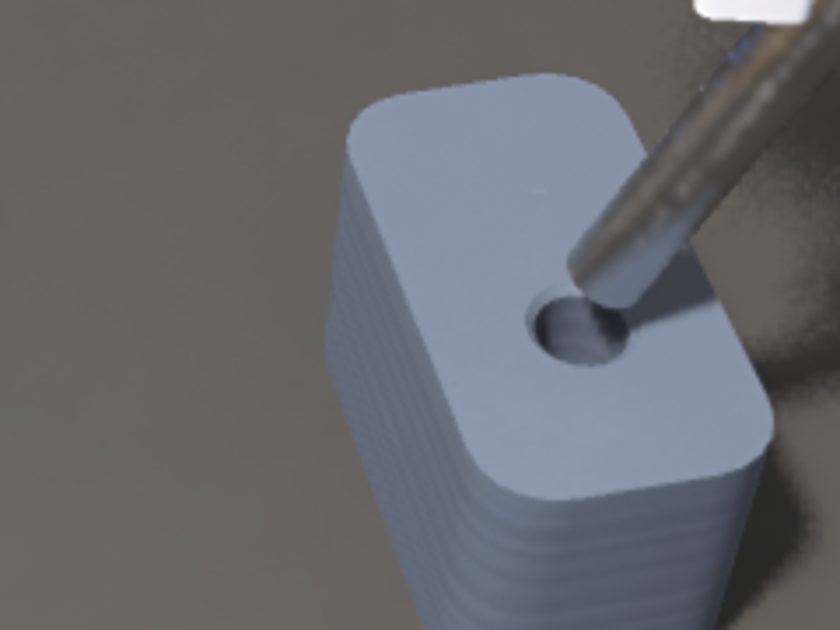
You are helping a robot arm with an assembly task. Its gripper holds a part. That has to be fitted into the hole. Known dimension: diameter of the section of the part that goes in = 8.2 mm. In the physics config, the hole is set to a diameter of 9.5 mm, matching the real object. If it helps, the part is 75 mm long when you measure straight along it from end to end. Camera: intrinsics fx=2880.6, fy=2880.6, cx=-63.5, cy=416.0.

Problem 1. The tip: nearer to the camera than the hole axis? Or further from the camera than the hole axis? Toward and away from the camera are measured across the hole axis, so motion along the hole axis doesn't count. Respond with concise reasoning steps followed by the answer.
Tip at [601, 278], hole at [582, 324]
Gap along the axis ≈ 6.2 mm
Pushed straight in, it lands at [592, 319]
Its miss has a component of 5.9 px further from the camera
Scale that way ≈ 7.24 px/mm
Offset = 5.9 / 7.24 = 0.8 mm
Answer: Further
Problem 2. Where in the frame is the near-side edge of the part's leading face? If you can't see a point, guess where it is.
[596, 302]
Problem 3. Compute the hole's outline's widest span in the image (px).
96 px
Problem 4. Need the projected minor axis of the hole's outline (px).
69 px
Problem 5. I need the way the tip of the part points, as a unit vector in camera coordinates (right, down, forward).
[-0.30, 0.55, 0.78]
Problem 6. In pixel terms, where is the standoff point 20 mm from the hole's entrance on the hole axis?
[612, 183]
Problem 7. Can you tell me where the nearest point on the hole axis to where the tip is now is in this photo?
[591, 282]
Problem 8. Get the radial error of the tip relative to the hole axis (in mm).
1.2 mm
